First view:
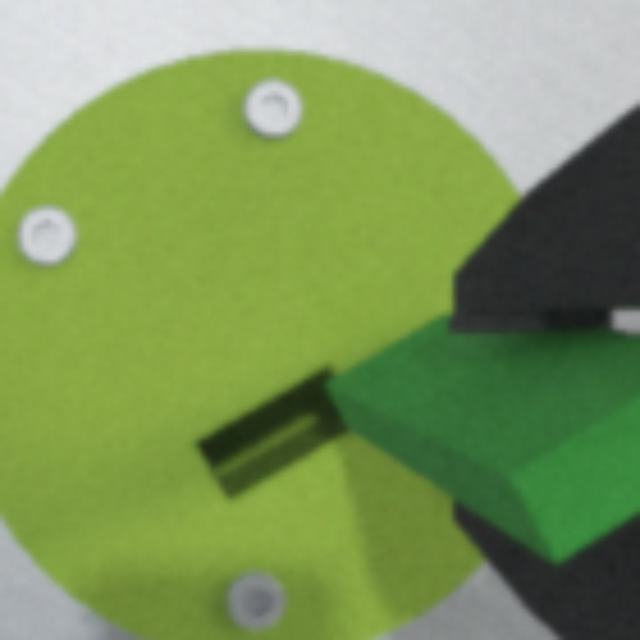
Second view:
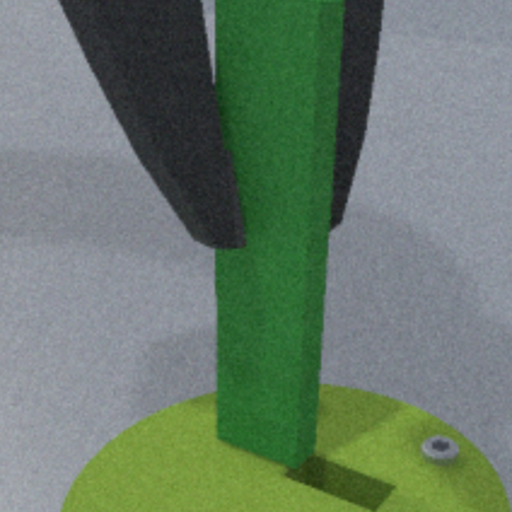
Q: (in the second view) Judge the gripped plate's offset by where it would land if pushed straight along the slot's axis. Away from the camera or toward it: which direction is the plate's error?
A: Away from the camera.
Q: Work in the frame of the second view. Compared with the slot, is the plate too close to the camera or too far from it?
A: Too far
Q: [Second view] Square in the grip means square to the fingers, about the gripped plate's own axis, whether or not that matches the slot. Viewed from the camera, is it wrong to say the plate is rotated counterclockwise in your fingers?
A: No
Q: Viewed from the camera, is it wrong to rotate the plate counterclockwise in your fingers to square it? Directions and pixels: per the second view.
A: Yes
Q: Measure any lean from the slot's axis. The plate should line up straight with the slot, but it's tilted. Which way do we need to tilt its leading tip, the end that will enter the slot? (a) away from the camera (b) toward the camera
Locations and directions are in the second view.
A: a
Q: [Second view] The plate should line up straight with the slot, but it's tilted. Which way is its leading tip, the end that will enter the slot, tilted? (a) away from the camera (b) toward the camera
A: b
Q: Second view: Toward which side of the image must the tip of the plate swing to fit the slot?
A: Right
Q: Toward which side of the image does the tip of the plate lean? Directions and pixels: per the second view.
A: Left
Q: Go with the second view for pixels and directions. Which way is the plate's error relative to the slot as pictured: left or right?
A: Left
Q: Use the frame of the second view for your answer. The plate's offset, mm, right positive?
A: -12.8 mm
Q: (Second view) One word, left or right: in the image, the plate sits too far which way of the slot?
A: left
